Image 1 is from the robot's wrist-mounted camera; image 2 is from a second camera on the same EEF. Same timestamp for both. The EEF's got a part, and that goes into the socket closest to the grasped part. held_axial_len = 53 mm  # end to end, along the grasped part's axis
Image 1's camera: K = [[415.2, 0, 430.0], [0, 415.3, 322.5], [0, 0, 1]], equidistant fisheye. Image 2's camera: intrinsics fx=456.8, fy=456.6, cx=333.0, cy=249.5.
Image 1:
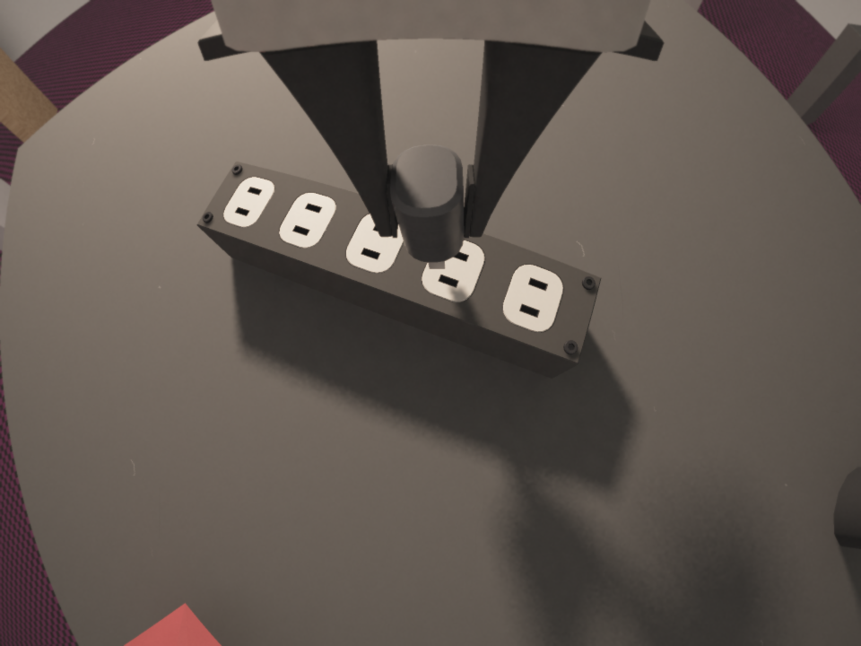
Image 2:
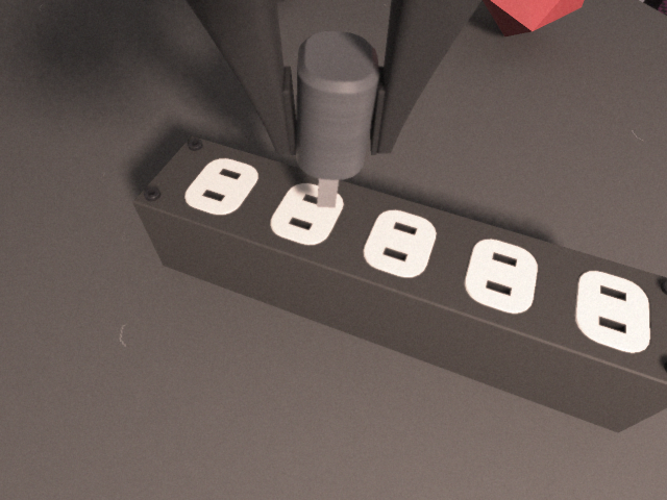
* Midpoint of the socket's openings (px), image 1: (453, 268)
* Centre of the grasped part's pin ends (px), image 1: (437, 253)
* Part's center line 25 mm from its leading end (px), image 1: (432, 222)
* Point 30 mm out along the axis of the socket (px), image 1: (456, 235)
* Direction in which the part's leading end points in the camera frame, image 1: [0.08, 0.28, 0.96]
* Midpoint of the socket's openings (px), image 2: (307, 211)
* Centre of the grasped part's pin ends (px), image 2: (326, 192)
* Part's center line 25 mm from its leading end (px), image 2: (331, 137)
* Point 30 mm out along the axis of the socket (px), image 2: (305, 150)
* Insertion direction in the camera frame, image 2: [-0.03, 0.59, 0.80]
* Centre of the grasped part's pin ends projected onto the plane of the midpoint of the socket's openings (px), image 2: (325, 214)
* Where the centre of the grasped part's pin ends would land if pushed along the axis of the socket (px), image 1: (437, 265)
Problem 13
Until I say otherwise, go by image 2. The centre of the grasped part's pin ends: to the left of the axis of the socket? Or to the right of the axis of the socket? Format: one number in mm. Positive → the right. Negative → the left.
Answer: +6.9
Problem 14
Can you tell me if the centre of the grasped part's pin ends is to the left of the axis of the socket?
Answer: No
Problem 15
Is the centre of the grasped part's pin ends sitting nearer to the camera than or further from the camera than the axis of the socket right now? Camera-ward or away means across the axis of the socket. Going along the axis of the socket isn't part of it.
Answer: Nearer
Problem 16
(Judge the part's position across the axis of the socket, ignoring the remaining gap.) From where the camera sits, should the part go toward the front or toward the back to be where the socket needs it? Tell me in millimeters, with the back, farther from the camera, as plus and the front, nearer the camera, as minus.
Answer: +1.6 mm
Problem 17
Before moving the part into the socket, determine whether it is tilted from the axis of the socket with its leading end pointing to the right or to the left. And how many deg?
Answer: 3° left
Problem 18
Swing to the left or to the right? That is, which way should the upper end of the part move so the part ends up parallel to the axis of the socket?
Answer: Left
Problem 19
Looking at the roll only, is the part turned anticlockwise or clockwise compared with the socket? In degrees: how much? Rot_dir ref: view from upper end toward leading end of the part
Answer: 21° anticlockwise
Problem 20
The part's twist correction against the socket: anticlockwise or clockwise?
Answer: The twist correction is clockwise.
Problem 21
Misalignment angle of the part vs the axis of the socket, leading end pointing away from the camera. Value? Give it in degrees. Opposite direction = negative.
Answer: +1
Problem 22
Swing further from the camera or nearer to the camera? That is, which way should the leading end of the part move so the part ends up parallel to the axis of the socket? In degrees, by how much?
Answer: 1° nearer
